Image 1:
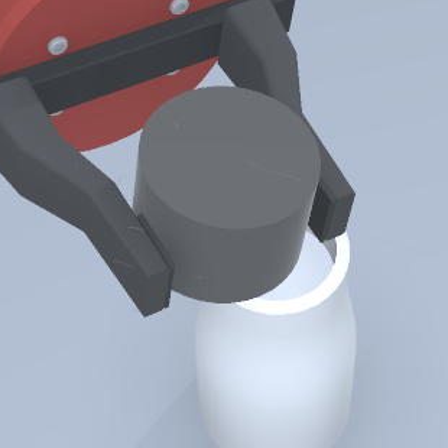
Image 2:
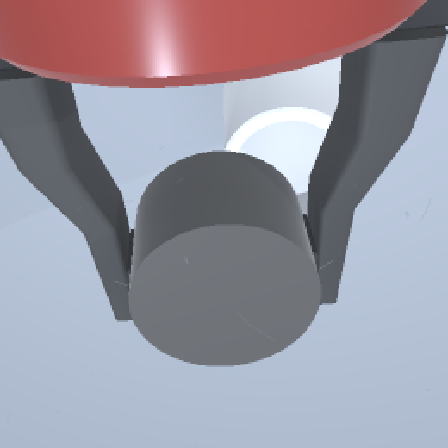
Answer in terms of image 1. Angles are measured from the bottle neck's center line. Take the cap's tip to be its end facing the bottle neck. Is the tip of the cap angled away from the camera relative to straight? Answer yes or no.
no

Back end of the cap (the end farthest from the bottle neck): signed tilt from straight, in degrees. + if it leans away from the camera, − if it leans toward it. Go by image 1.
5°

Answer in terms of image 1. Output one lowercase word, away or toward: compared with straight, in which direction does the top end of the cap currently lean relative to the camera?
away

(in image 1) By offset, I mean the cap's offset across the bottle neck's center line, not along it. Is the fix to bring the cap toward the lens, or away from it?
Away from the lens, 9.0 mm.

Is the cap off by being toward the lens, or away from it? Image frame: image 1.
Toward the lens, 9.0 mm.

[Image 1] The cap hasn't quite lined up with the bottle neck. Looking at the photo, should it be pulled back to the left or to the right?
It should be pulled back to the right.

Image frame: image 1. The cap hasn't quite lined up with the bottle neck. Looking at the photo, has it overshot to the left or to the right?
It has overshot to the left.

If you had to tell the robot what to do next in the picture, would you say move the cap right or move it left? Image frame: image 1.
I'd say move it right.

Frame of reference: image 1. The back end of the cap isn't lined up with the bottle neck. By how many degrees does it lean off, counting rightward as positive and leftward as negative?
+7°
